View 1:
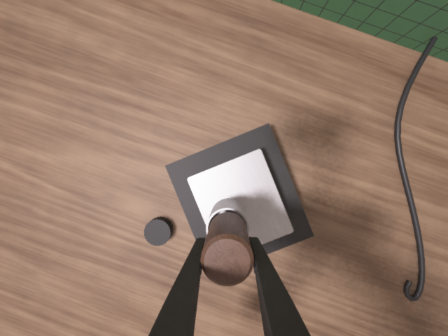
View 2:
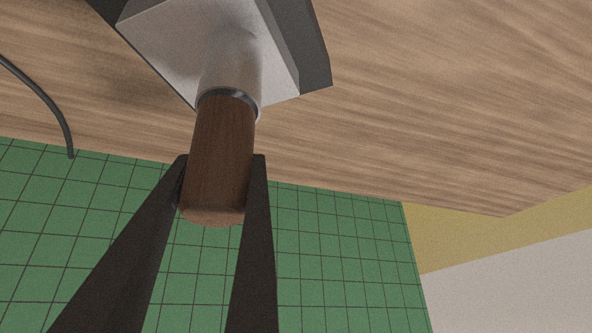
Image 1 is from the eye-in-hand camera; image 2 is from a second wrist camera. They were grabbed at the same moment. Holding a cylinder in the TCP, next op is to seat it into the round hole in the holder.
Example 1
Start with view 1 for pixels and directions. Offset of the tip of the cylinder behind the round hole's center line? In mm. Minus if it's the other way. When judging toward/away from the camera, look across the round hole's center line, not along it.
0.0
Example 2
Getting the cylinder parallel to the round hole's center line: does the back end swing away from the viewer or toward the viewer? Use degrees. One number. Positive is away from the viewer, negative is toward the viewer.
0
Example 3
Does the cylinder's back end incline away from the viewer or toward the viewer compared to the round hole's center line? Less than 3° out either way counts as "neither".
neither
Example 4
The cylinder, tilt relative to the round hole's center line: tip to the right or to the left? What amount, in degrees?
0°
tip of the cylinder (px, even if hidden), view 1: (227, 230)
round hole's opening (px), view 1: (227, 229)
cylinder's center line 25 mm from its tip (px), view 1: (227, 241)
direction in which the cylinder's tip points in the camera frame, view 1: [0.02, -0.03, 1.00]
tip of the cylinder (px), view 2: (227, 112)
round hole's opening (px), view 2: (228, 110)
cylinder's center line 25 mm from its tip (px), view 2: (222, 153)
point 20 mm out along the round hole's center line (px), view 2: (224, 142)
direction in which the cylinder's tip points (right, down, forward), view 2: [-0.02, -0.85, 0.52]
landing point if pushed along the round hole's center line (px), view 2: (228, 110)
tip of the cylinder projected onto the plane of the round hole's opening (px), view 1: (227, 229)
